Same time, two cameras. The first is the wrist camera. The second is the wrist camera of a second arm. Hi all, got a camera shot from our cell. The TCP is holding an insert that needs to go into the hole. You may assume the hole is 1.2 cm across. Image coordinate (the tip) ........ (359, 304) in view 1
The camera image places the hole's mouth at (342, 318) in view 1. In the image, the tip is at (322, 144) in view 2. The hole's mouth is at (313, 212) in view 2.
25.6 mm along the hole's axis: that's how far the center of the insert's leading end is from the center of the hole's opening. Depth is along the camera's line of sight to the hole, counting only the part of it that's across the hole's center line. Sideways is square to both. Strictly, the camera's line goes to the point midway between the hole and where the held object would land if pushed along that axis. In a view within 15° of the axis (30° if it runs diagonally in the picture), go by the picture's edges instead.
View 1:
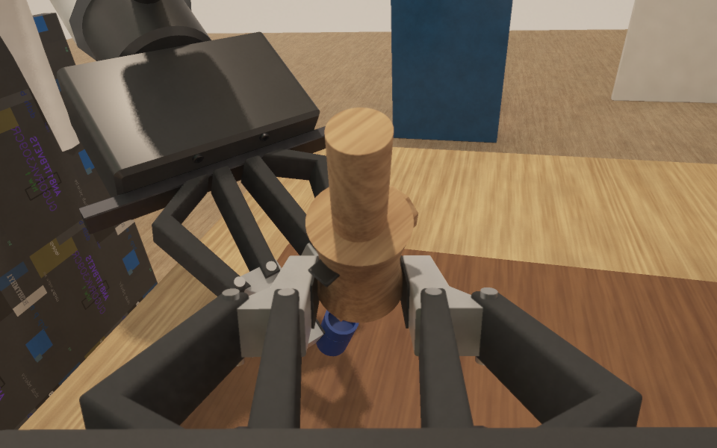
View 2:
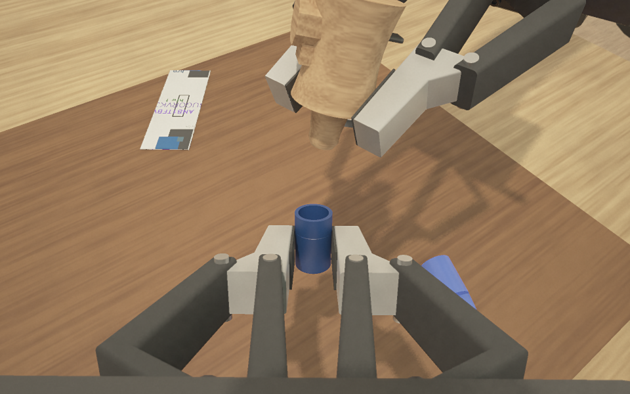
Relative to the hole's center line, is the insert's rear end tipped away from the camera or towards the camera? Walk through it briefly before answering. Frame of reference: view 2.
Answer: If it were straight, the insert would be seen about 72° from end-on
It's seen about 65° from end-on
Its rear end leans 72 - 65 = 7° towards the camera, so its tip points away from the camera
Final answer: towards

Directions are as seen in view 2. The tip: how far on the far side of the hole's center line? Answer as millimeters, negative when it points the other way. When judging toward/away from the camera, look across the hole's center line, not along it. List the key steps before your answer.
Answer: View 2: tip at (322, 144), hole at (313, 212)
View 1: tip at (359, 304), hole at (342, 318)
Let g be the gap along the axis, d the offset away from view 2's camera, and s the offset to the right in view 2
s ≈ 2.9 mm
In view 2 it looks 25.5 mm out along the axis: 0.88 g + 0.47 d = 25.5
In view 1 it looks 3.9 mm across the axis (right is positive): 0.86 d - 0.52 s = 3.9
Solving: g = 25.6 mm, d = 6.3 mm
Final answer: 6.3

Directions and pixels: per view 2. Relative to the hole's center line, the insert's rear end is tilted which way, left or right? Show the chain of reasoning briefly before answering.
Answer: Tip at (322, 144)
30 mm back along its center line: (341, 64)
If it were straight, that would be at (323, 60)
The difference has a component of 17.7 px right
At about 2.96 px/mm, that's 17.7 / 2.96 = 6.0 mm
Its rear end leans asin(6.0 / 30) = 12° that way, so its tip points left
Final answer: right

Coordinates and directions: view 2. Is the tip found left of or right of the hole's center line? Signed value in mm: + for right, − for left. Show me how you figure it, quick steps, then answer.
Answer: Tip at (322, 144), hole at (313, 212)
Gap along the axis ≈ 25.6 mm
Pushed straight in, it lands at (321, 205)
Its miss has a component of 7.3 px right
Scale that way ≈ 2.53 px/mm
Offset = 7.3 / 2.53 = 2.9 mm
Final answer: 2.9
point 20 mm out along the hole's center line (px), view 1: (352, 295)
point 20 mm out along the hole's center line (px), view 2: (314, 164)
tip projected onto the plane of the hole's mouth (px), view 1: (345, 333)

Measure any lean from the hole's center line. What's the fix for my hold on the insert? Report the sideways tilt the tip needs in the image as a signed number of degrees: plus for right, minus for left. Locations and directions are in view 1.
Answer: -12°

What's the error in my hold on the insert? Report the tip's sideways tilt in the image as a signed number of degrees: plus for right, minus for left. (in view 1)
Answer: 12°

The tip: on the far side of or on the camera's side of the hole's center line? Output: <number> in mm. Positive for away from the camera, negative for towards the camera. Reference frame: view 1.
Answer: -5.6

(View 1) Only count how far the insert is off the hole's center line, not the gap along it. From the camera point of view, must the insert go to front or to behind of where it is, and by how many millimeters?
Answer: To behind, 5.6 mm
